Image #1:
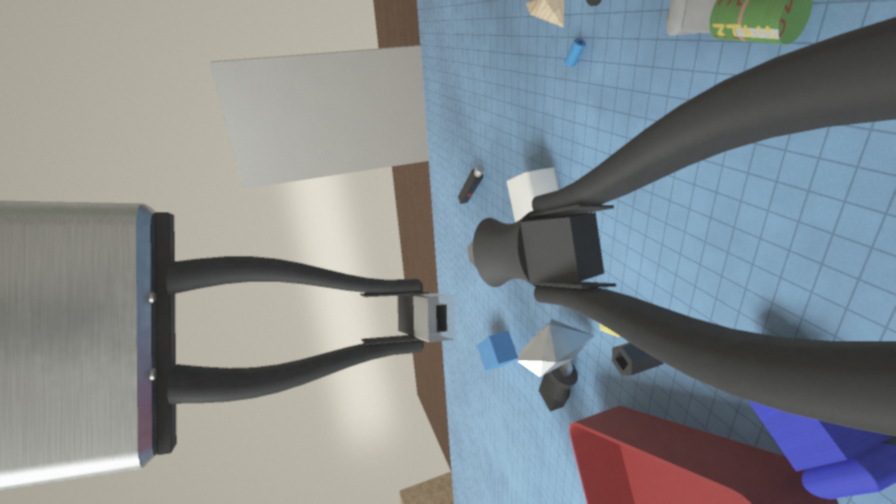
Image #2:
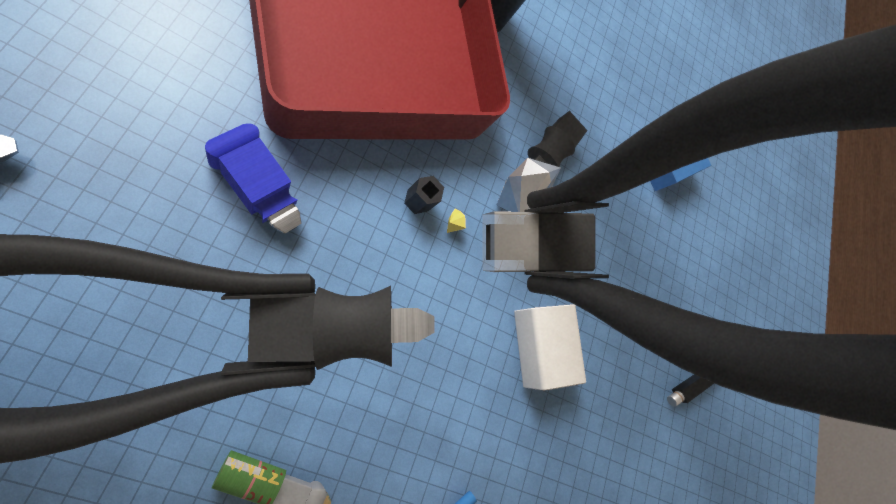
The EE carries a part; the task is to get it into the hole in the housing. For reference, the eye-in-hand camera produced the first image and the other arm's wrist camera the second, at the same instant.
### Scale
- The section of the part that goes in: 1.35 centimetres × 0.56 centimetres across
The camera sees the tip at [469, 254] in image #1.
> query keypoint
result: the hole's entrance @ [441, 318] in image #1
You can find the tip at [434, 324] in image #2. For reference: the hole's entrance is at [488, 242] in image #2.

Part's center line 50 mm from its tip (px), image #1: [546, 249]
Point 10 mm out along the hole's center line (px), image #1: [450, 320]
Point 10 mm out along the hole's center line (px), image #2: [464, 242]
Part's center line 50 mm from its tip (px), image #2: [308, 328]
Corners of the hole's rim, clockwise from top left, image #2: [485, 224], [490, 224], [490, 260], [485, 259]
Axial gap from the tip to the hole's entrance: 21 mm
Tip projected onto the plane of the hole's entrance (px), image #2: [483, 322]
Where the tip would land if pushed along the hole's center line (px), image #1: [449, 254]
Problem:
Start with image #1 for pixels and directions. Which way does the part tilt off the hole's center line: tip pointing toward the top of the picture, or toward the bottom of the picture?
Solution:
Down
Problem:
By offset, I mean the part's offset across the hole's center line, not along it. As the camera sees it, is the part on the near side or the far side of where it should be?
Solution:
the far side
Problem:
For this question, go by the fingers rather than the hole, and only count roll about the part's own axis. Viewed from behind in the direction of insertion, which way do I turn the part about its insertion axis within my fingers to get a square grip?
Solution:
Clockwise
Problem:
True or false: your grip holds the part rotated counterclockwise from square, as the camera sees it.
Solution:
True
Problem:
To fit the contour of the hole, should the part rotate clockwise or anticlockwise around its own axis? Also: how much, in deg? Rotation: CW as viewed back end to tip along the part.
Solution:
Clockwise, 9 deg
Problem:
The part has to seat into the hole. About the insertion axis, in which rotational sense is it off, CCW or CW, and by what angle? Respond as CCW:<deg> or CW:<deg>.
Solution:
CCW:9
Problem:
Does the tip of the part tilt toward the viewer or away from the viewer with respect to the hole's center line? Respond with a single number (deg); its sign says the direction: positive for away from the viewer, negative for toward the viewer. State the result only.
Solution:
-7
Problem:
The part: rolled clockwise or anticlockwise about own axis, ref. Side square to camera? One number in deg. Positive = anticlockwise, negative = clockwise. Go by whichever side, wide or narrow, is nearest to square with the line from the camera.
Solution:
7
